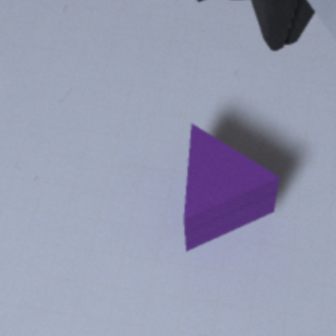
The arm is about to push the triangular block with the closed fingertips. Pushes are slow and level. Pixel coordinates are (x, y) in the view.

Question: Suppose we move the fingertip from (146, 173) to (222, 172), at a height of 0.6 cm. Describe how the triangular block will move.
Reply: It slides, and turns clockwise by about 60° (seen from above).
